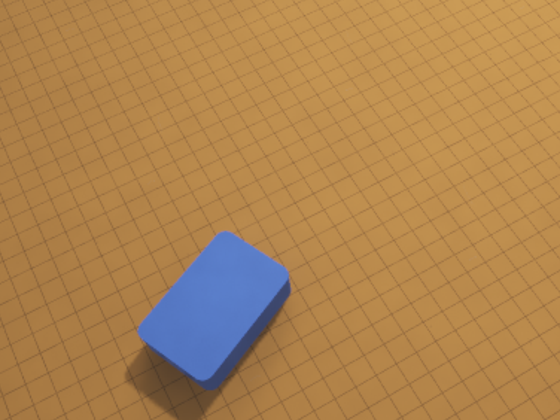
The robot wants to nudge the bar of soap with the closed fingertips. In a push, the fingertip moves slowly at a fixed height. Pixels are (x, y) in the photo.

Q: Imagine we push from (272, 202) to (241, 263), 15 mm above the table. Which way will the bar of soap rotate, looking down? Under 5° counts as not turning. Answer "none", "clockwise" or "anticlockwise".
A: none
